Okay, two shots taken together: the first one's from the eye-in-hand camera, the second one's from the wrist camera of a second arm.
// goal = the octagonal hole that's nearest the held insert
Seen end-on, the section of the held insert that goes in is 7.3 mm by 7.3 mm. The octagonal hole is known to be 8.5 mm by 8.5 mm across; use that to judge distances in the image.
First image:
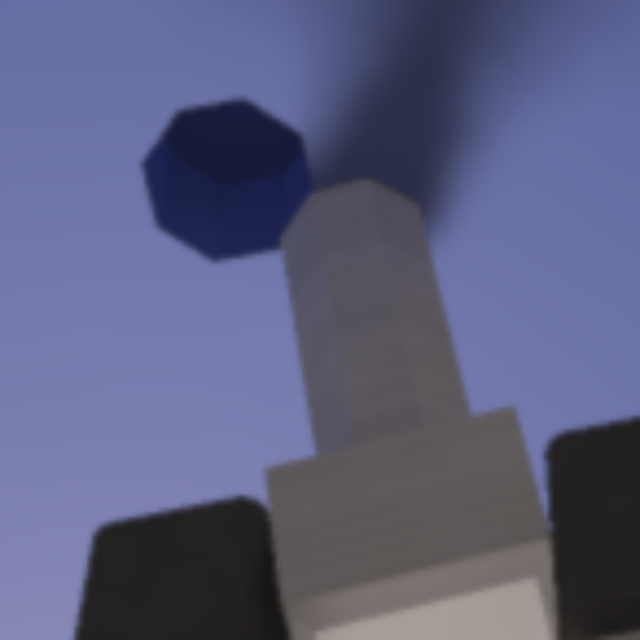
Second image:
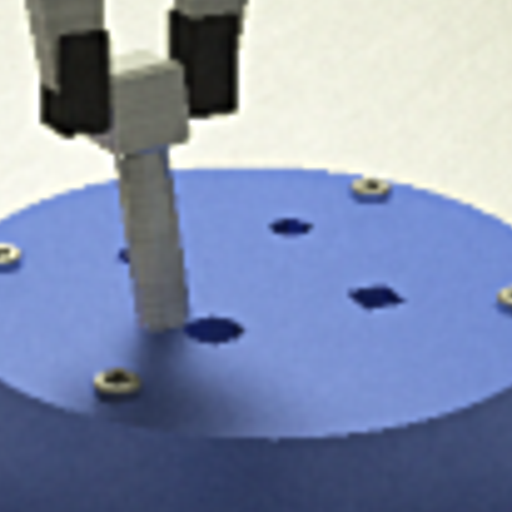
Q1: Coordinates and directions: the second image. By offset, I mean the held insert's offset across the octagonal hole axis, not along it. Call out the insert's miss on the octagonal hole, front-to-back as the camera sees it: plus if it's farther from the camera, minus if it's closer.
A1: +2 mm
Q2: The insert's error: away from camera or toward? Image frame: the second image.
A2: Away from the camera.
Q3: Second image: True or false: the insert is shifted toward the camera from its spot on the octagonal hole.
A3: False
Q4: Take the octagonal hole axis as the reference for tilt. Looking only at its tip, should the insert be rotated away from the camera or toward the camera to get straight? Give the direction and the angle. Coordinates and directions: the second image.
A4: Away from the camera, 5.5°
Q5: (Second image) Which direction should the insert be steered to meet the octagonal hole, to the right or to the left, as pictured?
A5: It should be steered to the right.
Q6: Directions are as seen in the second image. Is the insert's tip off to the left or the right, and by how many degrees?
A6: The right, 7.3°
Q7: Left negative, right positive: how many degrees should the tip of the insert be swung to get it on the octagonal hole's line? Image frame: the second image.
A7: -7.3°
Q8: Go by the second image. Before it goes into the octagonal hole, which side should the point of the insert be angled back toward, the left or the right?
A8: It should be angled back toward the left.
